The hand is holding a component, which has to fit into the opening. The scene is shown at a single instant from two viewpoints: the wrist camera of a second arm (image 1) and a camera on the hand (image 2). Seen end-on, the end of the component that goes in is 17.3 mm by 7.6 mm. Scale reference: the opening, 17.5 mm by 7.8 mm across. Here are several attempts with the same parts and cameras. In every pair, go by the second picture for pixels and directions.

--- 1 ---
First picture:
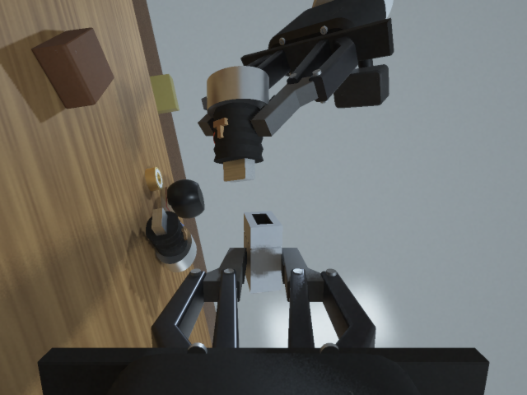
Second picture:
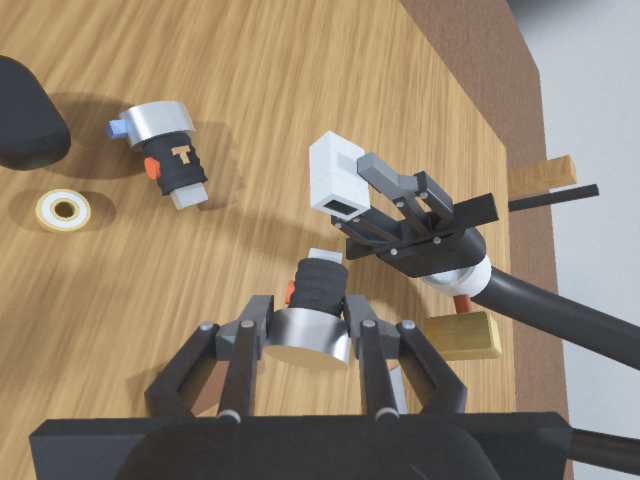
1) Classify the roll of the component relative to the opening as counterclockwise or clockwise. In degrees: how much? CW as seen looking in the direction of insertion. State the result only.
37° counterclockwise
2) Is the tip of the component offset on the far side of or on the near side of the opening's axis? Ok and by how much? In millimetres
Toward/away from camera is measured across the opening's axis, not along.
9.1 mm to the far side
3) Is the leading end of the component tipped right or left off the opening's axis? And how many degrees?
11° right
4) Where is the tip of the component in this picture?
(326, 254)
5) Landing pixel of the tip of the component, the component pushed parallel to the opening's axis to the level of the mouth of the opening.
(324, 216)

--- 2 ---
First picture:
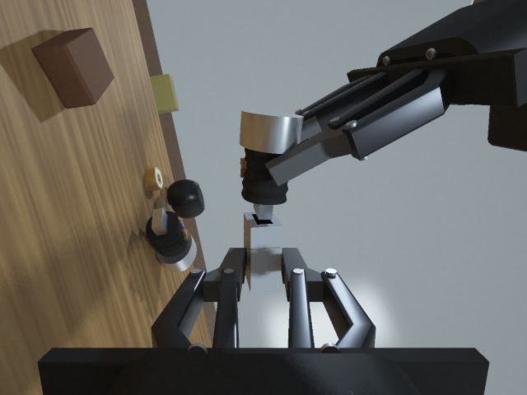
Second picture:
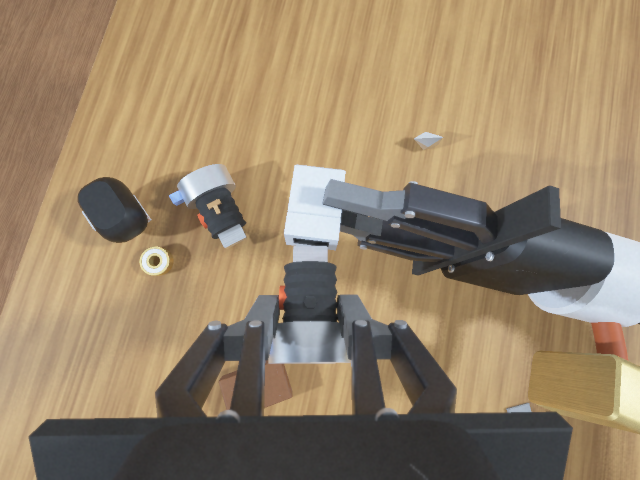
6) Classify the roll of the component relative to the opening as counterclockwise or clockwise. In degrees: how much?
0°
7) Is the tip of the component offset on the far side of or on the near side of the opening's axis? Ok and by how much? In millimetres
0.0 mm
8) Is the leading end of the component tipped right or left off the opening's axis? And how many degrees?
7° left
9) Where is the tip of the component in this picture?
(310, 248)
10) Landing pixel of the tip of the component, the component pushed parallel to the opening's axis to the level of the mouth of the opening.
(311, 242)

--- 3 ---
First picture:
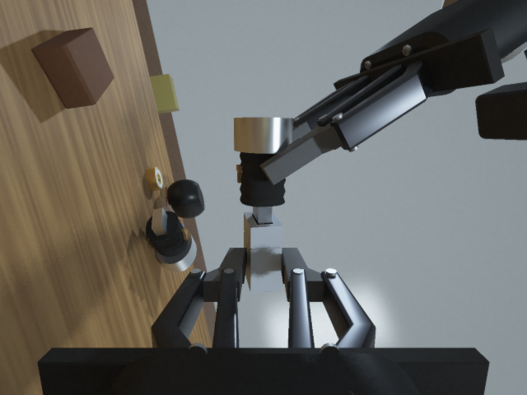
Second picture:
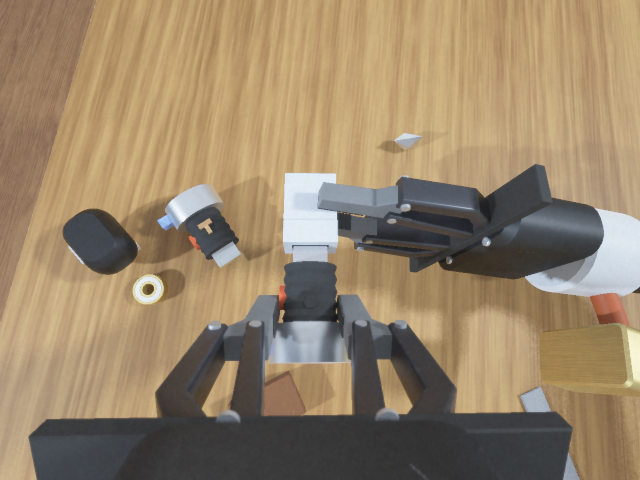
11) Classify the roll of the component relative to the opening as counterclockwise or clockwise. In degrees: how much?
0°
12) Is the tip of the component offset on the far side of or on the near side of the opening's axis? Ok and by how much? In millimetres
0.0 mm
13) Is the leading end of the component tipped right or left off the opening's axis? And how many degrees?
0°
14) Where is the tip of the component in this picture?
(310, 248)
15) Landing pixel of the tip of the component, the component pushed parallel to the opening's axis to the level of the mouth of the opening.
(310, 248)

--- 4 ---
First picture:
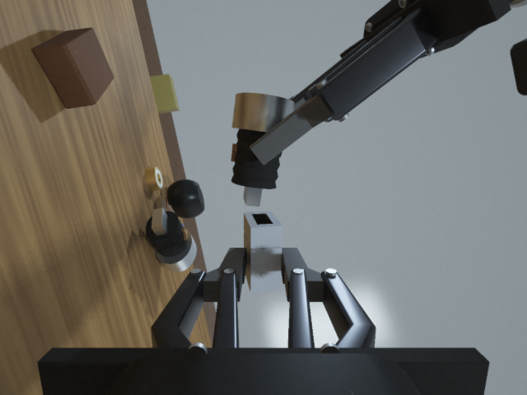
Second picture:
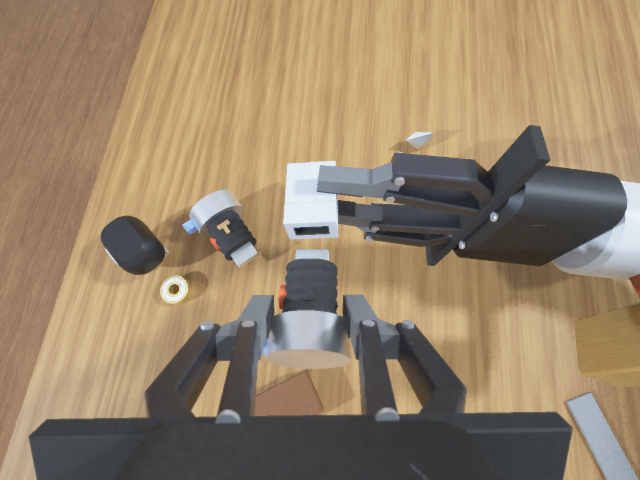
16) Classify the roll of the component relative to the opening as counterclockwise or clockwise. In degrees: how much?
3° clockwise
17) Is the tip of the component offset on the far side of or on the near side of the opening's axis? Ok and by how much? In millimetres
6.4 mm to the far side
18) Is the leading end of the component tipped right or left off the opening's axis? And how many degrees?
1° right
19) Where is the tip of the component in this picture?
(312, 253)
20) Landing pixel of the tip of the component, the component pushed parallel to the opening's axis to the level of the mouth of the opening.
(313, 236)

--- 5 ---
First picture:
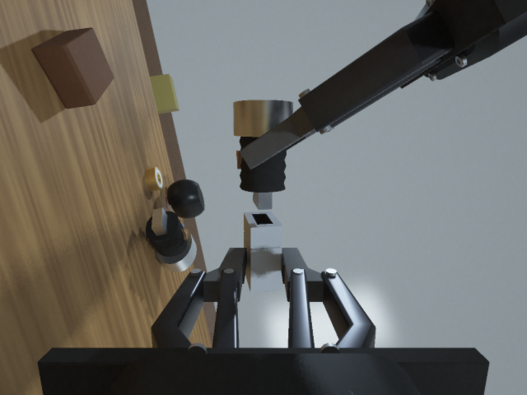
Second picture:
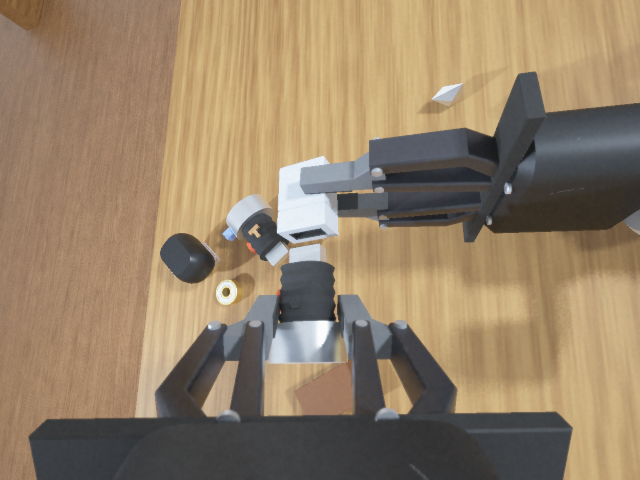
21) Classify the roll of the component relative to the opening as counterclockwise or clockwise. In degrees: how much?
0°
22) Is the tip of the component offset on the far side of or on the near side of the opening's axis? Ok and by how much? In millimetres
0.0 mm
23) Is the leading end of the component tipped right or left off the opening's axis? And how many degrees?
0°
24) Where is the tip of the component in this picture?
(307, 248)
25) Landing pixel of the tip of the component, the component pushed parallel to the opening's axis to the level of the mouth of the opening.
(307, 234)

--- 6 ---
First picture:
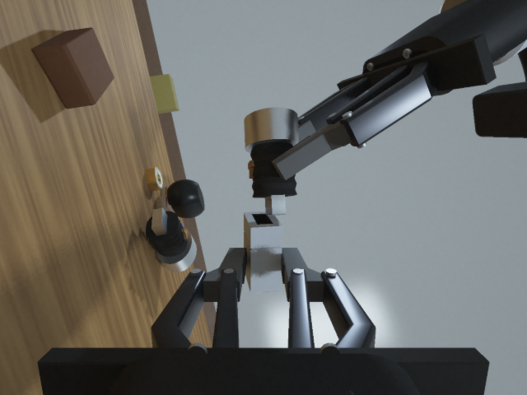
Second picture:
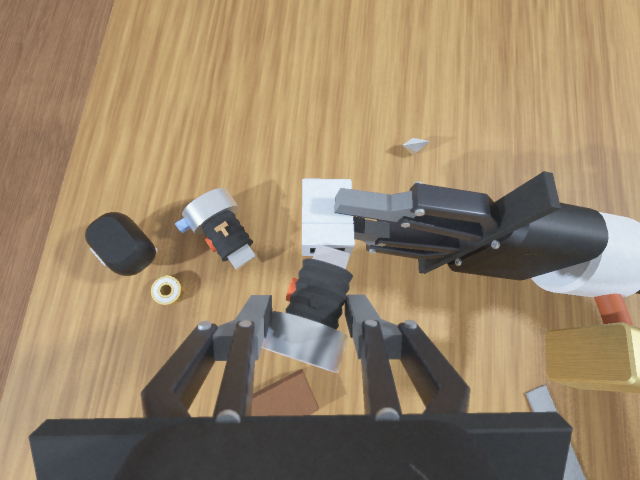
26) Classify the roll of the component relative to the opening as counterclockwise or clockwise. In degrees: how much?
0°
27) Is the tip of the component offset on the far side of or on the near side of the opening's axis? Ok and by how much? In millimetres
7.1 mm to the near side
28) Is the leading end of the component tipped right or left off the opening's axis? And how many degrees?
18° right
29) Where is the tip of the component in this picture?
(333, 251)
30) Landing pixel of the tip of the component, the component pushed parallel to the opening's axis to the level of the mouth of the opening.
(333, 246)
